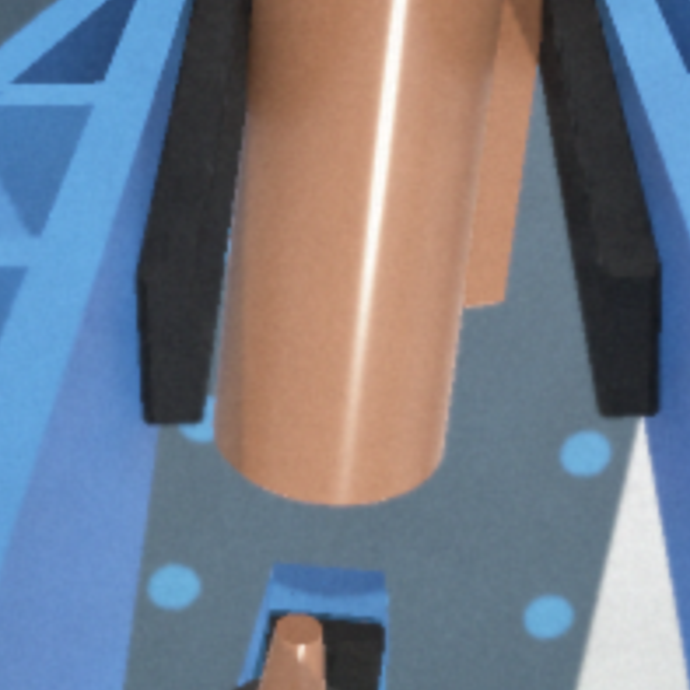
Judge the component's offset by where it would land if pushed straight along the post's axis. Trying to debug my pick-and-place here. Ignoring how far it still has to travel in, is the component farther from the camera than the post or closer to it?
Farther
